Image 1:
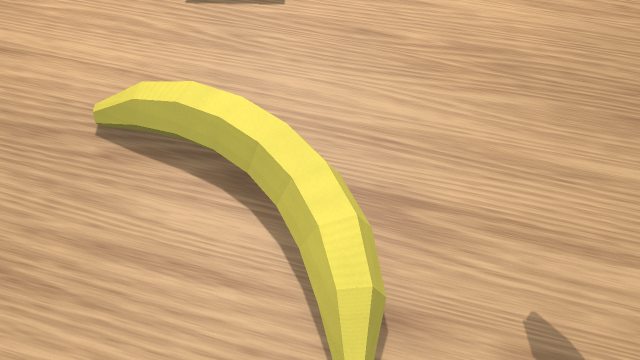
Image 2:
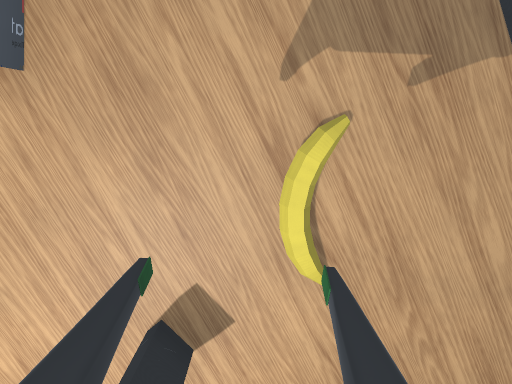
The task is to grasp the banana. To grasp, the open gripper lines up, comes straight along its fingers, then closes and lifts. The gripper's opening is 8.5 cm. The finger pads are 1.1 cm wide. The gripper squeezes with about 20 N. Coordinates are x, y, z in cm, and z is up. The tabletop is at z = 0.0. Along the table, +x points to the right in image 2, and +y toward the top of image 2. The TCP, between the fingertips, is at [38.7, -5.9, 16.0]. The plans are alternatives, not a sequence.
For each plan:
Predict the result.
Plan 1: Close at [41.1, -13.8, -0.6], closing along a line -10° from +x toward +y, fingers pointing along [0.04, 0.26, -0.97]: A finger hits the banana on the way in.
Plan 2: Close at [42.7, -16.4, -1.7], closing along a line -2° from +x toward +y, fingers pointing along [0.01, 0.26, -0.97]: A finger hits the table on the way in.
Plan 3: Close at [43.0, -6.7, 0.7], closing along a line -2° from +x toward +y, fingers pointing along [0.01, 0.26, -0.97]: It's held firmly, and lifts cleanly.
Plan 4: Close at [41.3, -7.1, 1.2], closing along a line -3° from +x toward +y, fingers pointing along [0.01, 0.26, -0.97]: It's held firmly, and lifts cleanly.
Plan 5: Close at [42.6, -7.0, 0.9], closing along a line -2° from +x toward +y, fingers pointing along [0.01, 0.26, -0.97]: It's held firmly, and lifts cleanly.
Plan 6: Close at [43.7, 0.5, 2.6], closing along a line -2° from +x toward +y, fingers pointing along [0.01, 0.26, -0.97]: The fingers miss it, and close on air.
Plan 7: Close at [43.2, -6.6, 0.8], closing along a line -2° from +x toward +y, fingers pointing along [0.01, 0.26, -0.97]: It's held firmly, and lifts cleanly.
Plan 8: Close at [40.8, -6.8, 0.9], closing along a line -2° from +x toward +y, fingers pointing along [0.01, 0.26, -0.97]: It's held firmly, and lifts cleanly.
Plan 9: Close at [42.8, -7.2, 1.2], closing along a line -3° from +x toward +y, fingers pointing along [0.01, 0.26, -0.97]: It's held firmly, and lifts cleanly.
